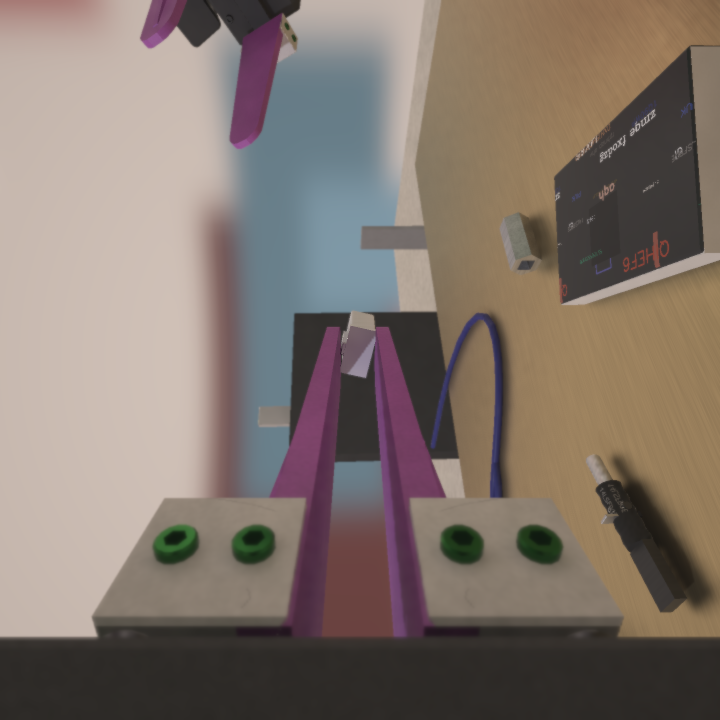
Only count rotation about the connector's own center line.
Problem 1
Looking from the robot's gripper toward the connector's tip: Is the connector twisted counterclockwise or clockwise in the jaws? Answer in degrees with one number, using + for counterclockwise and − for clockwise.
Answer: -13
